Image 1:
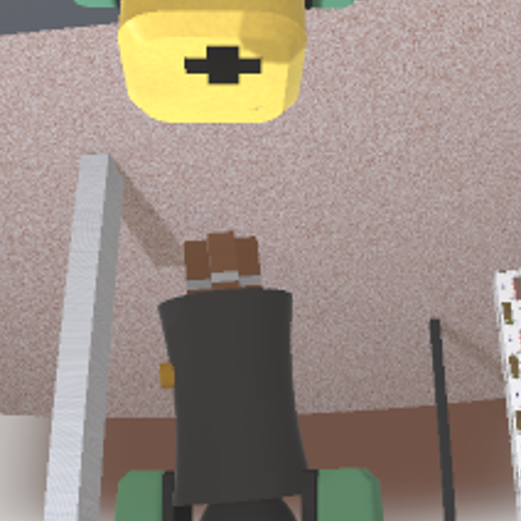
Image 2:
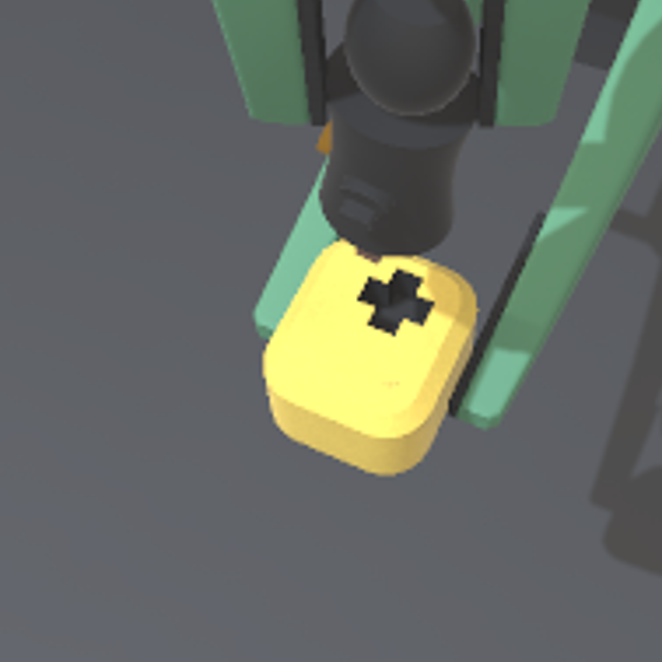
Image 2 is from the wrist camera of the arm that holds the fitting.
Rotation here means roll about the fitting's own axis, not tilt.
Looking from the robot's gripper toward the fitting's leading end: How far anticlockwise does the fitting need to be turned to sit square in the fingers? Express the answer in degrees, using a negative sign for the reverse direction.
25.1
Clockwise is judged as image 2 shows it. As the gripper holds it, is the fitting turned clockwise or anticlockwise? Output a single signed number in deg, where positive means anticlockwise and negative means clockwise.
-25.1
